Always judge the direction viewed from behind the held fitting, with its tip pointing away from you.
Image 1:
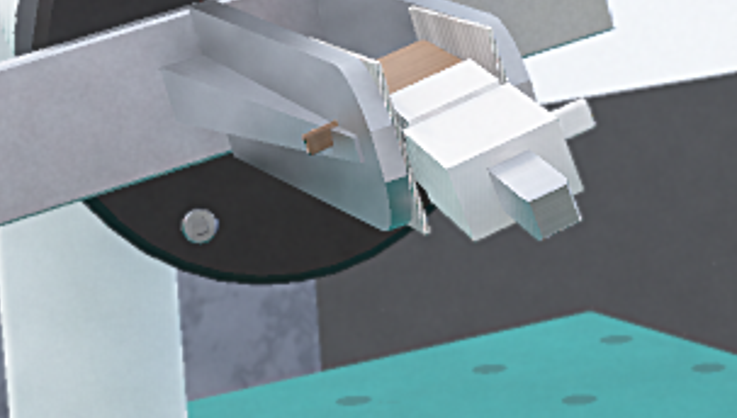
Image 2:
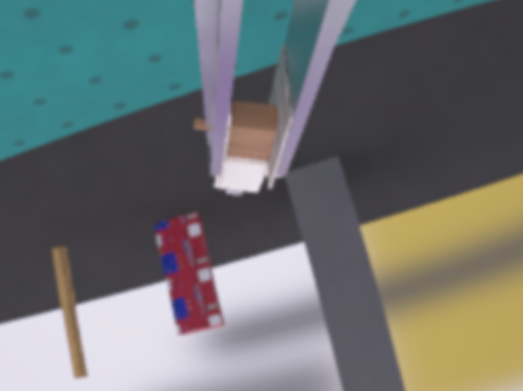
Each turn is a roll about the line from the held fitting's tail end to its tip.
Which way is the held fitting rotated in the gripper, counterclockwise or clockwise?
Clockwise
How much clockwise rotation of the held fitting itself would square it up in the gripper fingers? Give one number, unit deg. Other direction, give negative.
-6.8
